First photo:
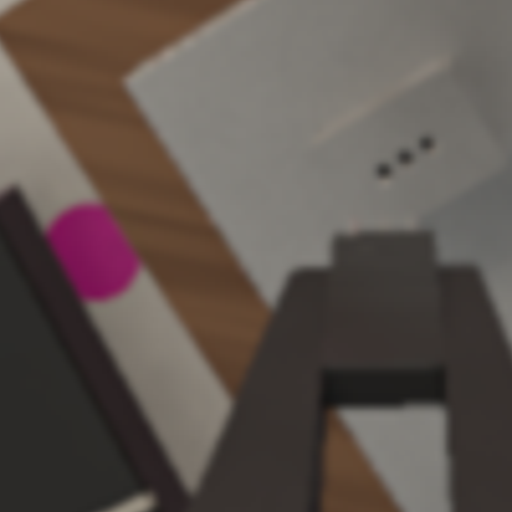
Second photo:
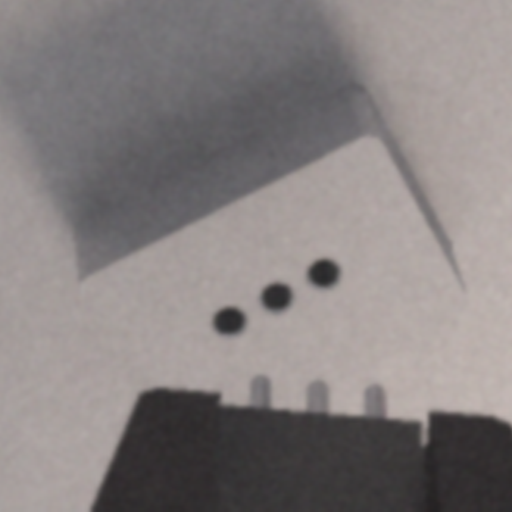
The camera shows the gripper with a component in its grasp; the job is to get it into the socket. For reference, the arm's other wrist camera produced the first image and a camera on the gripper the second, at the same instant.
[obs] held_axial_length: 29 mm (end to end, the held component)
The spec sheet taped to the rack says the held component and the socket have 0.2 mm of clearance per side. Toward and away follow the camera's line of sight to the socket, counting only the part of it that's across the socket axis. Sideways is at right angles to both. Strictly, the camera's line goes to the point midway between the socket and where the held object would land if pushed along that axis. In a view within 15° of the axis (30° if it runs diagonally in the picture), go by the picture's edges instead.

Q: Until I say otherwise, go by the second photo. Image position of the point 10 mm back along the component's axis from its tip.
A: [317, 491]
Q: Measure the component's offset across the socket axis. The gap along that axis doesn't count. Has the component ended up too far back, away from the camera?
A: No
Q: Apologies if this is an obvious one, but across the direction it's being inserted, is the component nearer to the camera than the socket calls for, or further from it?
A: nearer
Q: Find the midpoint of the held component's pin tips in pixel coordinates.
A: [318, 390]
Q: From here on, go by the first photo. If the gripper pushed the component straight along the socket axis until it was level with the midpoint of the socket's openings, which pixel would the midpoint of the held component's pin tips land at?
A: [401, 179]
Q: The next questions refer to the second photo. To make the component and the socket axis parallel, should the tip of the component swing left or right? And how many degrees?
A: Left, 6°
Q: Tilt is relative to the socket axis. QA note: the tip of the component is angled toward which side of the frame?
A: Right
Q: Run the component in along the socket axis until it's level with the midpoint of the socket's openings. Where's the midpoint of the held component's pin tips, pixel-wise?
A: [288, 260]
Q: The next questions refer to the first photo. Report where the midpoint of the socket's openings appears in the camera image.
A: [405, 158]
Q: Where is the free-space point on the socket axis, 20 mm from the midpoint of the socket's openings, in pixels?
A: [376, 227]
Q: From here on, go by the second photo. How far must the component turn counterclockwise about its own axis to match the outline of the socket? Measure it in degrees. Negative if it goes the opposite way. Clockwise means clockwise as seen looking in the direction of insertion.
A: 32
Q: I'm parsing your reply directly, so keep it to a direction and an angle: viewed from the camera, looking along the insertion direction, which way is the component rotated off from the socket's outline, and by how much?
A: clockwise 32°
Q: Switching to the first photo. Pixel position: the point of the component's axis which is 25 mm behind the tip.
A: [383, 358]
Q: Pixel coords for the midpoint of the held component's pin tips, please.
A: [384, 221]
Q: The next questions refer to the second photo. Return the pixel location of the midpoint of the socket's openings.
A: [276, 298]
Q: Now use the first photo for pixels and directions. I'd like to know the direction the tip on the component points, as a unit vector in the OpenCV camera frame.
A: [0.02, -0.19, 0.98]
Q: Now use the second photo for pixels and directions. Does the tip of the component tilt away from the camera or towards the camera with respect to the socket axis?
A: Away
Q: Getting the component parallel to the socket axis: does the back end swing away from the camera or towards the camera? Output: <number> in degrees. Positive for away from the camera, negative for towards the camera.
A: 7
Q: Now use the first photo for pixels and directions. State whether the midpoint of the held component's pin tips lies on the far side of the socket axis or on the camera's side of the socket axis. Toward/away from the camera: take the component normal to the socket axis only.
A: Far side
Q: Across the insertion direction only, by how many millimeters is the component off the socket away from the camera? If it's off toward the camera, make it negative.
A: +2.0 mm
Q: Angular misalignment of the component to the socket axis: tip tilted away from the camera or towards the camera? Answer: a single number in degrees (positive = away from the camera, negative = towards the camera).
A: -1
